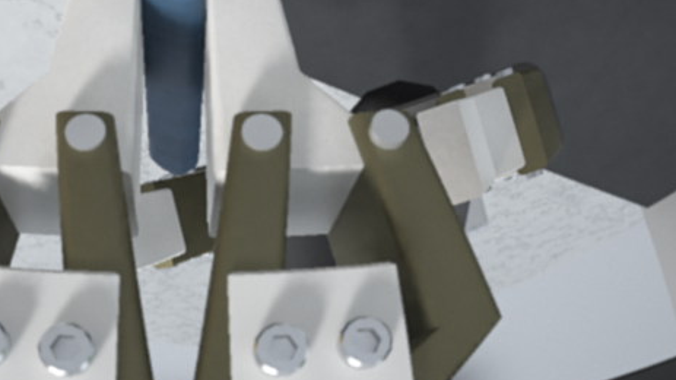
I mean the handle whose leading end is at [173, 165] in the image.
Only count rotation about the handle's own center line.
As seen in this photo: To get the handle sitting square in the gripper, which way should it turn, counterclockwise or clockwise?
Counterclockwise
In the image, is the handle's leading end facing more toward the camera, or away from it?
Away
